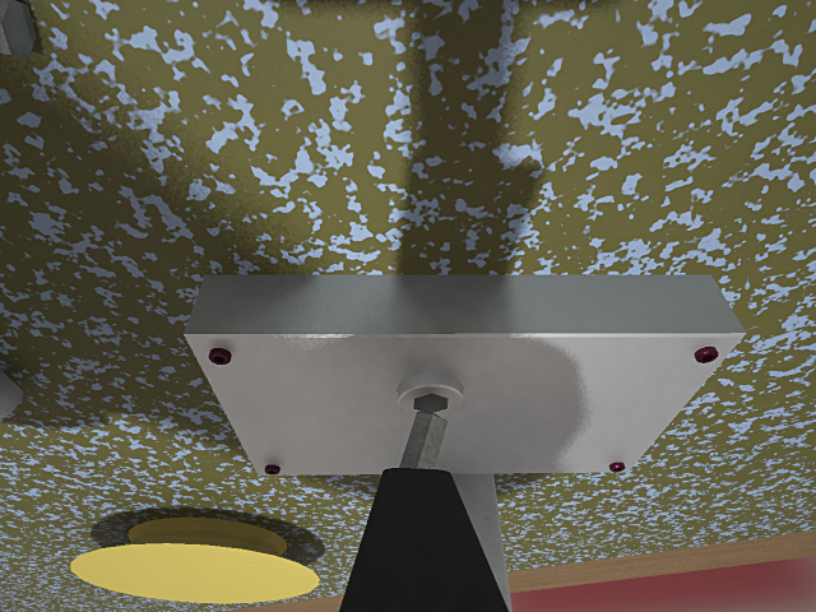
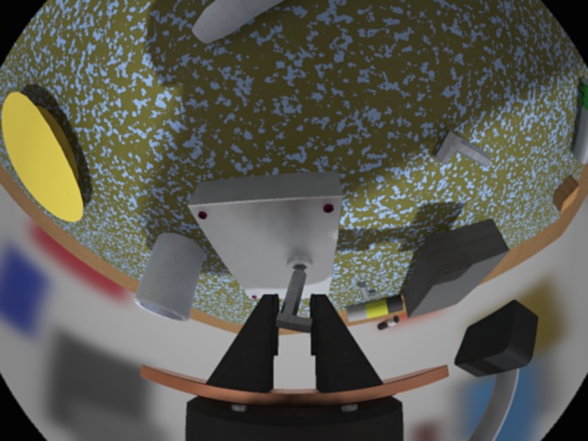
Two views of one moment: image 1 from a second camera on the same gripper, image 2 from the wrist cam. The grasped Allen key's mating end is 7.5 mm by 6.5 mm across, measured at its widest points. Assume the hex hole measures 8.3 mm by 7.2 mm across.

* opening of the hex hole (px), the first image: x=430, y=403
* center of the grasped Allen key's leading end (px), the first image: x=431, y=418
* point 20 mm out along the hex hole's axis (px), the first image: x=436, y=499
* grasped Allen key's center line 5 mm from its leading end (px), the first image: x=424, y=441
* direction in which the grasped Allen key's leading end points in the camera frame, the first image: [0.31, -0.81, 0.50]
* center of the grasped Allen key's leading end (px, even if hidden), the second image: x=299, y=273
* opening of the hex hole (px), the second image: x=299, y=267
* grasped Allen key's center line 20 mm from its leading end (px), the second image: x=291, y=302
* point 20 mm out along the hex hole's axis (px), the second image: x=300, y=302
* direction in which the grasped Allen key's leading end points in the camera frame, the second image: [0.21, -0.50, 0.84]
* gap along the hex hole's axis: 3.3 mm
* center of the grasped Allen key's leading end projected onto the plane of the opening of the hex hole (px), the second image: x=299, y=267
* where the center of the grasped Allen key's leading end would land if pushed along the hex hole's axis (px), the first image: x=431, y=403

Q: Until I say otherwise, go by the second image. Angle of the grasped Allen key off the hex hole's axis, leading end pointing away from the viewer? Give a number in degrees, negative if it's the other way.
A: 18.2

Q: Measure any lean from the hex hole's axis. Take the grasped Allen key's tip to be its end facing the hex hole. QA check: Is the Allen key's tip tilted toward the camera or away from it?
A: The tip is tilted 18.2° away from the camera.

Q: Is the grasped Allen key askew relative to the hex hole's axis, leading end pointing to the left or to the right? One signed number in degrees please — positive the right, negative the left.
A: 11.1

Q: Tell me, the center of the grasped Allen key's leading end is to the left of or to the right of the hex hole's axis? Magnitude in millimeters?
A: 0.0 mm

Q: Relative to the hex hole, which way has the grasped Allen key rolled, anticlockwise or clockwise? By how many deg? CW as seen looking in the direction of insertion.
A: 4.5° clockwise

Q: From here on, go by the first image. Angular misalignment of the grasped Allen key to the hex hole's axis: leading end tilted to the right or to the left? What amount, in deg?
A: 19.2° right
